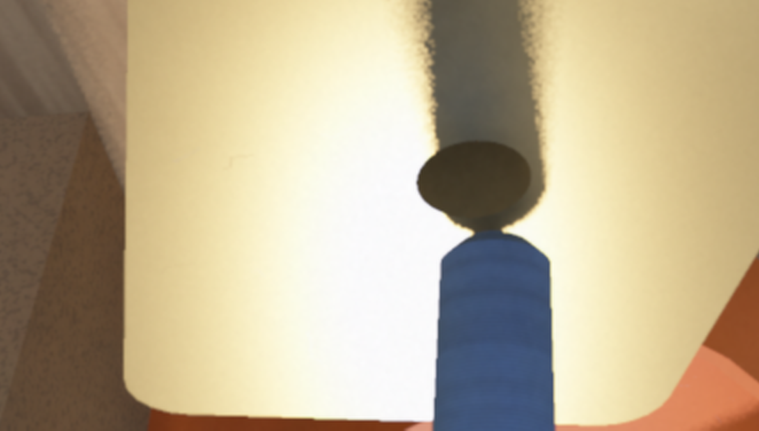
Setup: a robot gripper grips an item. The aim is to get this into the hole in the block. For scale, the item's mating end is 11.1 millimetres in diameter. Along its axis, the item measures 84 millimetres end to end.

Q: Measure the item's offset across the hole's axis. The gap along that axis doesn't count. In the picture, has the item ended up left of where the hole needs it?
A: No
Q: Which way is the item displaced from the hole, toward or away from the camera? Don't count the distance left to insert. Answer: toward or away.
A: away
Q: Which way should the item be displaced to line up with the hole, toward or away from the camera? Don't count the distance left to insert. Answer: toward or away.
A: toward
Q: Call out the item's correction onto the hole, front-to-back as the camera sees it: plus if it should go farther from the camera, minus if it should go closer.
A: -7.4 mm
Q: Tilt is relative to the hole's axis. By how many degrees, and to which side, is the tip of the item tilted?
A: 6° to the right
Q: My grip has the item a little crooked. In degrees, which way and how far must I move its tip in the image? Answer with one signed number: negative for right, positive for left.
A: 6°
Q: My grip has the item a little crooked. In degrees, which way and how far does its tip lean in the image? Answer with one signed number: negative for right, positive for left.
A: -6°
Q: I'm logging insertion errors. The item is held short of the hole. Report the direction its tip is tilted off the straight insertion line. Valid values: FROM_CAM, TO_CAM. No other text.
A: TO_CAM
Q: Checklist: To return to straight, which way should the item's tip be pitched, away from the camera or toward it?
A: The tip should be pitched 11° away from the camera.
